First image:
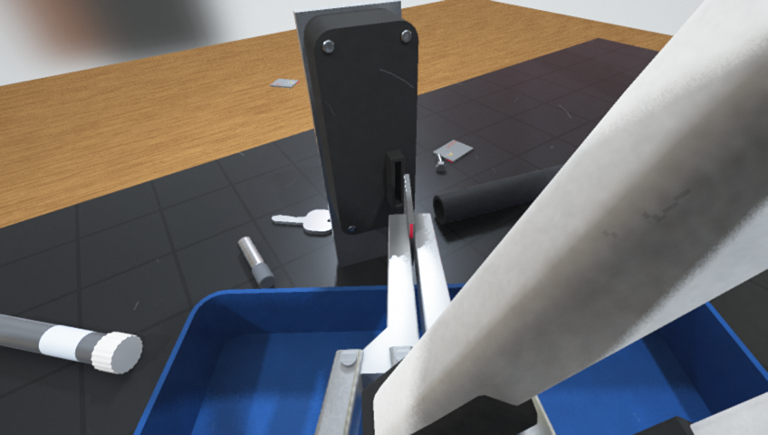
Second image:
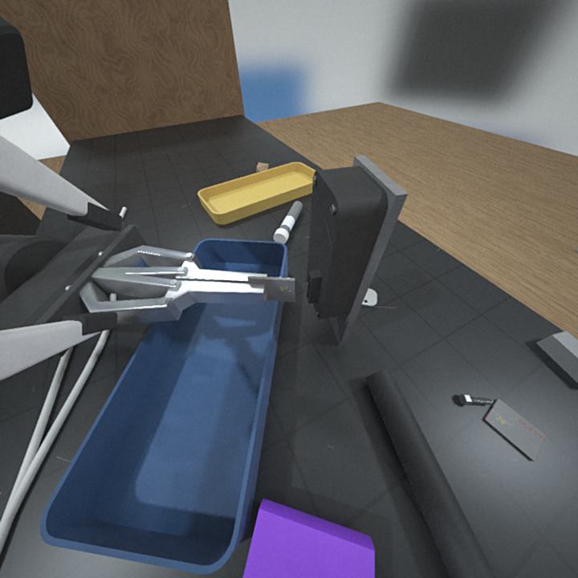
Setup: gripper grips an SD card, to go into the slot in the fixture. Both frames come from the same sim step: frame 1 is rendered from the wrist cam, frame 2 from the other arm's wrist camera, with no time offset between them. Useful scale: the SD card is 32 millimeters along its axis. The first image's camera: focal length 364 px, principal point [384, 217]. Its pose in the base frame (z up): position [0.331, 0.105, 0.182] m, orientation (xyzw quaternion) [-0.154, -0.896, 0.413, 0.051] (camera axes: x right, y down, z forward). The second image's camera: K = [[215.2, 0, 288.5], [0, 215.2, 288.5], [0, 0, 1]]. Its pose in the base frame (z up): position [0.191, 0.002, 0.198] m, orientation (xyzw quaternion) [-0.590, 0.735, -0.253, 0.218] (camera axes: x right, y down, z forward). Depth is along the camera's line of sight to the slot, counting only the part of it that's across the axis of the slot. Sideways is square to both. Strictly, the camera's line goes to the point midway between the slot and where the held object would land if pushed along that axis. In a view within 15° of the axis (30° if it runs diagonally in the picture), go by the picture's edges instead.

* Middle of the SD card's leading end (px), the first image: [406, 195]
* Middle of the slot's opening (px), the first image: [398, 184]
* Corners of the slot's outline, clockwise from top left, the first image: [394, 163], [401, 161], [401, 204], [395, 206]
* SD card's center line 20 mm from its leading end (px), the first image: [409, 225]
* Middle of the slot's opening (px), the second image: [308, 288]
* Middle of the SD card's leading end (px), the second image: [295, 290]
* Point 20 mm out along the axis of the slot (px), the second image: [280, 293]
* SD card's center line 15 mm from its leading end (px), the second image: [274, 289]
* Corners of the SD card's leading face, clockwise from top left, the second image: [295, 278], [295, 299], [295, 302], [294, 280]
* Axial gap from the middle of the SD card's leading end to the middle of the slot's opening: 10 mm
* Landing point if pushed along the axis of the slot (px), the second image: [308, 288]
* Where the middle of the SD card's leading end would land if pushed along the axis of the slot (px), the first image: [398, 184]

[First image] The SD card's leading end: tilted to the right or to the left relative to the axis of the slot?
Right

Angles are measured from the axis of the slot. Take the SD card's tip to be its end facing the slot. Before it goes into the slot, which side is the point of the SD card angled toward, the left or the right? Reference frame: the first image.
It's angled toward the right.

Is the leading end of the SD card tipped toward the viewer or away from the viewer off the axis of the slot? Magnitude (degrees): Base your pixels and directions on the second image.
11.6° toward
